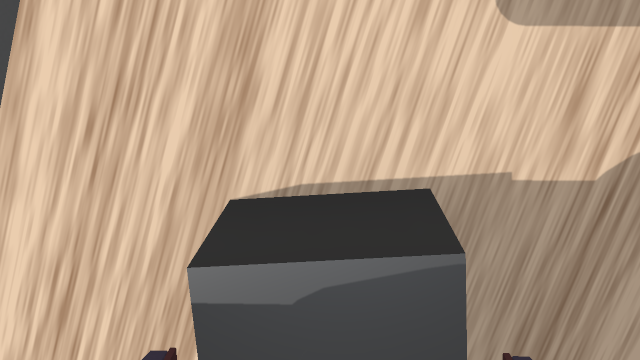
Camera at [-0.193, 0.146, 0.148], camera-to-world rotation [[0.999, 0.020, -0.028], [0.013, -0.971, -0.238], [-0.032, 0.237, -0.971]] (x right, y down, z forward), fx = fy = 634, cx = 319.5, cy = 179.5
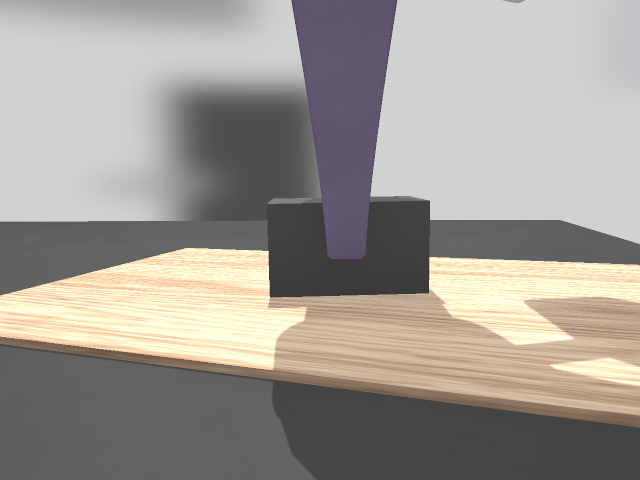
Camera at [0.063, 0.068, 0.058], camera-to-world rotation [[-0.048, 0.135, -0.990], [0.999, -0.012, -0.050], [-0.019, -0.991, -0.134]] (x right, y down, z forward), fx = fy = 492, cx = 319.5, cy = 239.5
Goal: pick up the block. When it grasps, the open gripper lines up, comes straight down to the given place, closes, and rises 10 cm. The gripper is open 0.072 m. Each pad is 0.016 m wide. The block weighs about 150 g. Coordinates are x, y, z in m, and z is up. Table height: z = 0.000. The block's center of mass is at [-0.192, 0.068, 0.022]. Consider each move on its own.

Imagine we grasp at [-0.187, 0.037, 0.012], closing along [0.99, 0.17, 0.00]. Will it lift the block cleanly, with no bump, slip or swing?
Yes

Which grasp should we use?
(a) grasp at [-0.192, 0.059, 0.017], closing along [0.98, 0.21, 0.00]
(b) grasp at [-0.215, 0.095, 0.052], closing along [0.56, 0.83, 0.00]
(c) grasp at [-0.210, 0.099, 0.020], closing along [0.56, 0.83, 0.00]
(a)

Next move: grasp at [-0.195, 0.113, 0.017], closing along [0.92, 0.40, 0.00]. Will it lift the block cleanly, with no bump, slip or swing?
No

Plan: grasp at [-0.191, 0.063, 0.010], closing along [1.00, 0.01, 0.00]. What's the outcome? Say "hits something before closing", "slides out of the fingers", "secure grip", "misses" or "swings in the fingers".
secure grip

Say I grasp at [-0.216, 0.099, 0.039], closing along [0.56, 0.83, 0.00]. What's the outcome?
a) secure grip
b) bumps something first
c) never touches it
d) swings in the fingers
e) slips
e

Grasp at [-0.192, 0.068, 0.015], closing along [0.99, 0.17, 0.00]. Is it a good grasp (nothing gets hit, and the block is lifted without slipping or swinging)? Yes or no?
Yes

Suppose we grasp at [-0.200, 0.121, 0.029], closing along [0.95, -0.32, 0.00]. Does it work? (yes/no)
no
